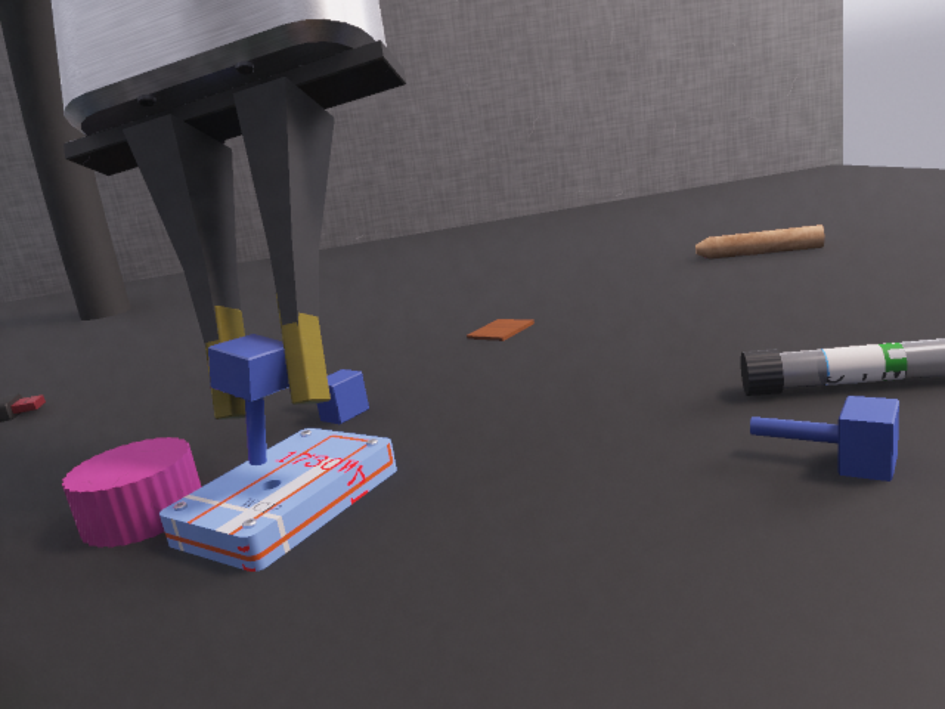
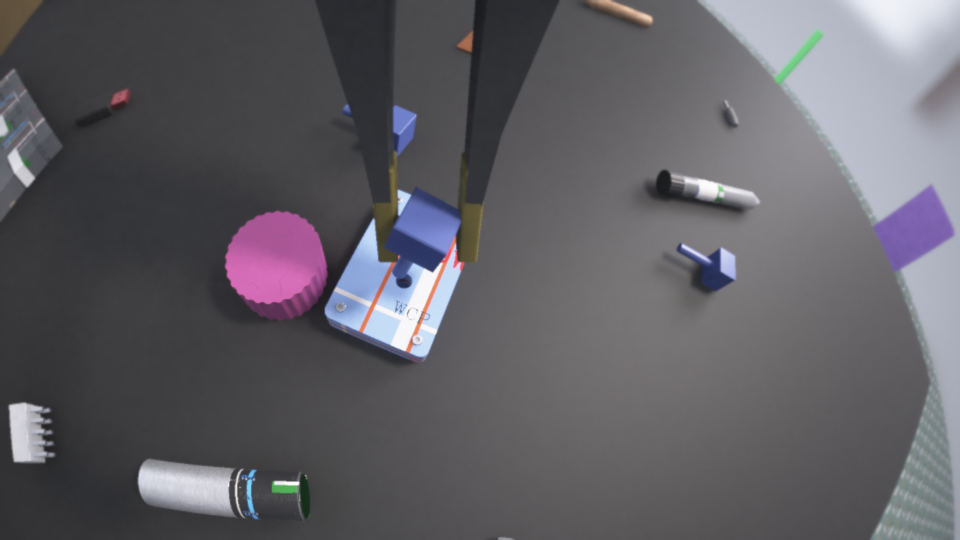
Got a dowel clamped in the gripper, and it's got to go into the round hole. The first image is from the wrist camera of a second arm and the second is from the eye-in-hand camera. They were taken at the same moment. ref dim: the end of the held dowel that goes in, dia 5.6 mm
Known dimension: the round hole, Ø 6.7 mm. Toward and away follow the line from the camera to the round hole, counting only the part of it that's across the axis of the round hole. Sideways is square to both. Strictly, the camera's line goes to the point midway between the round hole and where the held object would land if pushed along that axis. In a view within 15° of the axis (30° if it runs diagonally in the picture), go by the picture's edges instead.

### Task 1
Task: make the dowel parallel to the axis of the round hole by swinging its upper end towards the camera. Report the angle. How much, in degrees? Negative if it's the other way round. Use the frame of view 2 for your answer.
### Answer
2
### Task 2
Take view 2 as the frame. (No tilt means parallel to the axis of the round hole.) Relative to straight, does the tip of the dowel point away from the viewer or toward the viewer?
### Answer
toward
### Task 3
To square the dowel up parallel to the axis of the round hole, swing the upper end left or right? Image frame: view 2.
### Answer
Left
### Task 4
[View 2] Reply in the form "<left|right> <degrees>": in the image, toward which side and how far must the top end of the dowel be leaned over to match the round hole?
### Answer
left 11
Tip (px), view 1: (257,461)
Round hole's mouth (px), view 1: (270,484)
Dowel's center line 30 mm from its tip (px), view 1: (252,371)
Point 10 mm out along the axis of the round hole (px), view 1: (263,456)
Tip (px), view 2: (399,271)
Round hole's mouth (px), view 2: (404,280)
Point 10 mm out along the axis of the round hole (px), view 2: (405,270)
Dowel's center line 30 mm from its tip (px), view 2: (422,232)
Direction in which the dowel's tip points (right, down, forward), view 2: [-0.42, 0.41, 0.81]
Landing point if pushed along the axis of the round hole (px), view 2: (398,280)
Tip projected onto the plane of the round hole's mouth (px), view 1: (264,485)
